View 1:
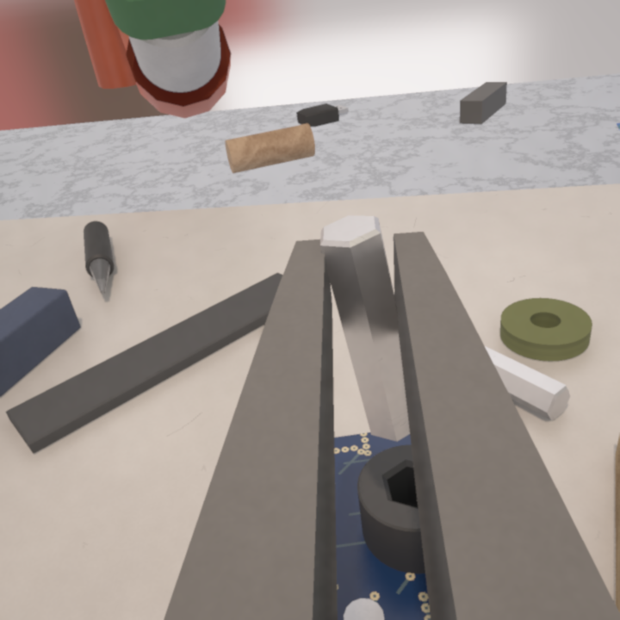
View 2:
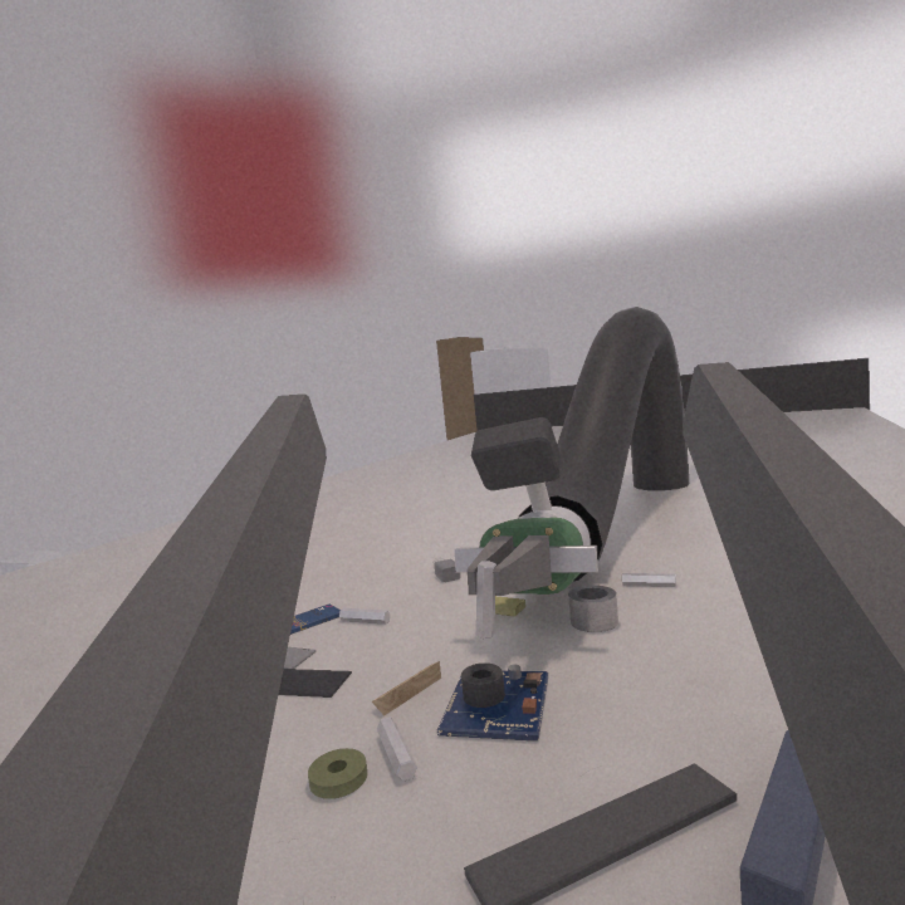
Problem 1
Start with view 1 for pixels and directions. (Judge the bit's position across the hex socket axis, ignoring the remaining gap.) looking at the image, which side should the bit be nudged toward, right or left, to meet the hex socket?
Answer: right
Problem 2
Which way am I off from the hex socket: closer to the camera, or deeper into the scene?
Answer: Closer to the camera.
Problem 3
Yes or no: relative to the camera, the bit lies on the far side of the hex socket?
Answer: No
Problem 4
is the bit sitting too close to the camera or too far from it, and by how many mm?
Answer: too close to the camera, 3.3 mm
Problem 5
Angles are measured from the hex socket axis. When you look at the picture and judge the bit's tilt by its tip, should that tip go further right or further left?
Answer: The tip should go further left.
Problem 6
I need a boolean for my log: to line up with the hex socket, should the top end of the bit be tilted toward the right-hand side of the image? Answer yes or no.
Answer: yes
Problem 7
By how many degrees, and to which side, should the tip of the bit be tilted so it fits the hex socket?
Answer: 7° to the left
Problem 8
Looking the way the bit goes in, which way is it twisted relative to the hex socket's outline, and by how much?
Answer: Clockwise, 7°
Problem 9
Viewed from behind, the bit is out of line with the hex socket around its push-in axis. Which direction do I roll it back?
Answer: Counterclockwise
